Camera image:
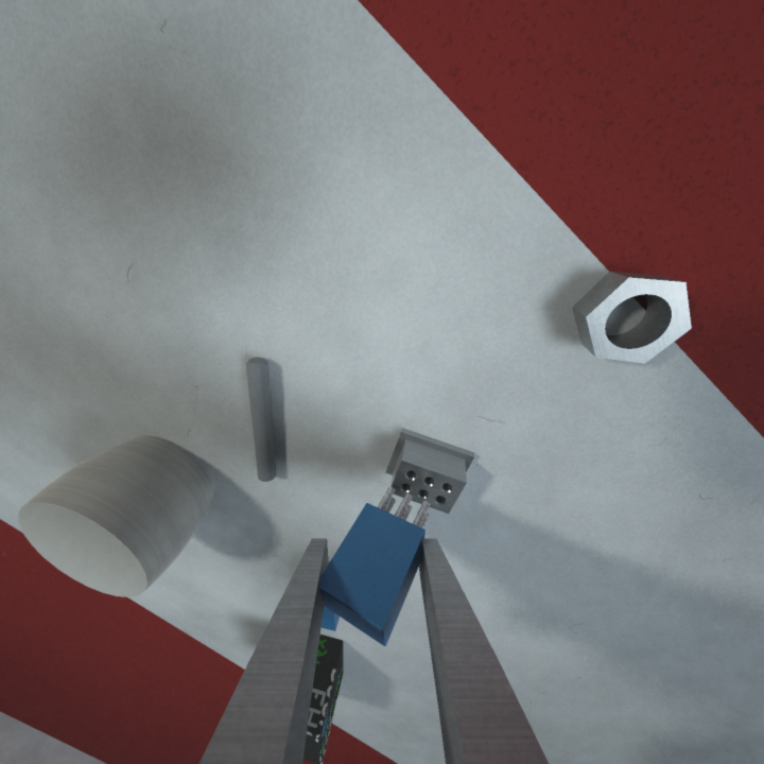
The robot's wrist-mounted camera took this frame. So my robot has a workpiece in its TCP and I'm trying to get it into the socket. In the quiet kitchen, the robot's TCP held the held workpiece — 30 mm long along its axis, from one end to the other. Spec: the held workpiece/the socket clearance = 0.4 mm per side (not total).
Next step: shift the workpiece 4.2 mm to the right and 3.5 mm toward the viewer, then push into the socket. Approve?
Not yet. Swing the workpiece's back end 17° to the right and 11° toward the viewer, pivoting on its tip. Twist it 16° clockwise, as seen from its back end. Then make that move, and push it straight in.
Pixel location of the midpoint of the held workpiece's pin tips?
[408, 501]
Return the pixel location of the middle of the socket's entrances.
[425, 487]
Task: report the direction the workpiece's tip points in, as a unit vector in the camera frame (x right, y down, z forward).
[0.49, -0.55, 0.68]
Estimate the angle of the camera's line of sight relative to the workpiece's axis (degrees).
61°
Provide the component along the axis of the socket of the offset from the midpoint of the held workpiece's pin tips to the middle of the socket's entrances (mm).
2.5 mm
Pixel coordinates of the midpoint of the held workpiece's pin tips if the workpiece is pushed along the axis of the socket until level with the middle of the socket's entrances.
[409, 494]
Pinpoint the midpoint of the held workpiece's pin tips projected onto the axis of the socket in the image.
[425, 494]
